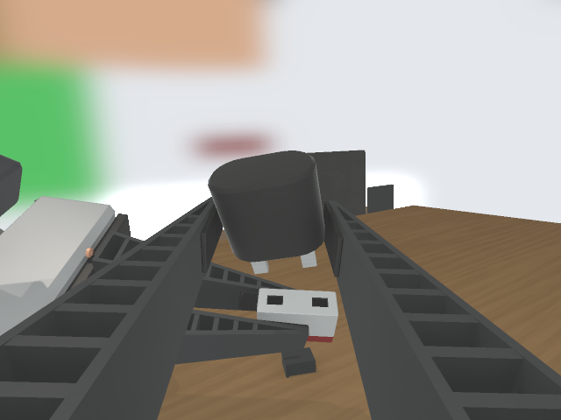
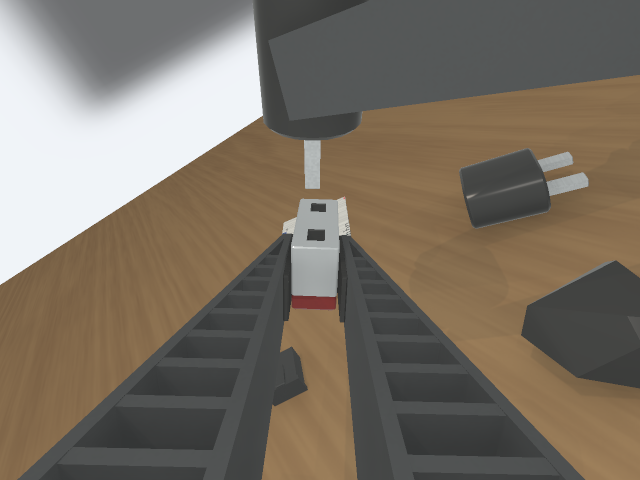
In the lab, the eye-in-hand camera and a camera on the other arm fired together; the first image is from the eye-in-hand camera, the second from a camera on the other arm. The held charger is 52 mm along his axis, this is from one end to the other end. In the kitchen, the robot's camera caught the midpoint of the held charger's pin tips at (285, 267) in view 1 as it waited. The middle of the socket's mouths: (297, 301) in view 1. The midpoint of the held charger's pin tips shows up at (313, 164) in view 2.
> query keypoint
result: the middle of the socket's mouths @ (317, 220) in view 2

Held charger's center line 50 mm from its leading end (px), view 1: (261, 172)
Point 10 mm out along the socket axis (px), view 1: (298, 287)
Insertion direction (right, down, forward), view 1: [-0.03, 0.80, 0.60]
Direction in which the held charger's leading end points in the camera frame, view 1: [0.19, 0.80, 0.57]
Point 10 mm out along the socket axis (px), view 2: (318, 192)
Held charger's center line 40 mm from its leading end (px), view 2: (312, 8)
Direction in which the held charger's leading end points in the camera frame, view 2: [-0.01, 0.76, 0.65]
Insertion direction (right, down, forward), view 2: [-0.03, 0.88, 0.47]
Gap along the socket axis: 2.1 cm
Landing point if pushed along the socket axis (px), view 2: (311, 228)
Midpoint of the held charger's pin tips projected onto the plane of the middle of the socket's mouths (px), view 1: (284, 297)
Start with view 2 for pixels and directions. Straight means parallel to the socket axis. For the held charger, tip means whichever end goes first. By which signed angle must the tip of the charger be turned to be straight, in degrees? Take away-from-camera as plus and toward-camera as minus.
-12°
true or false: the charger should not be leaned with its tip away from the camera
true
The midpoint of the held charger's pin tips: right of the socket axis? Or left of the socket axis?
Left
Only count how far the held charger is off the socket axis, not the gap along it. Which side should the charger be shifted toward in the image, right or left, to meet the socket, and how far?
Right, 2 mm
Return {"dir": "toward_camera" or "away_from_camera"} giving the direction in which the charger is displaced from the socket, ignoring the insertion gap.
{"dir": "toward_camera"}
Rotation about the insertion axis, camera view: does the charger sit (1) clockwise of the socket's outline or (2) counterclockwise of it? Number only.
2
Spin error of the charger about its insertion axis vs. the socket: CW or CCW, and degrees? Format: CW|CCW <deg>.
CCW 2
